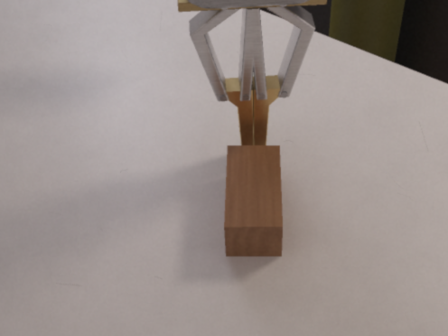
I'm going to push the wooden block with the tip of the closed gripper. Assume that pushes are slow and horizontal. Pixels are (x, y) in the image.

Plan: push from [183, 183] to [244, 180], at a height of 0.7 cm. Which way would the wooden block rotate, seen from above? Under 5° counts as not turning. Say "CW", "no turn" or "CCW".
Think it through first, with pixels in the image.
In the image, it goes mostly right.
The center of mass is at [253, 199]. Projected to the push's height, it's at [253, 207].
The push's line passes above the center of mass.
Pushing right, above the center of mass, turns it clockwise.
Answer: CW
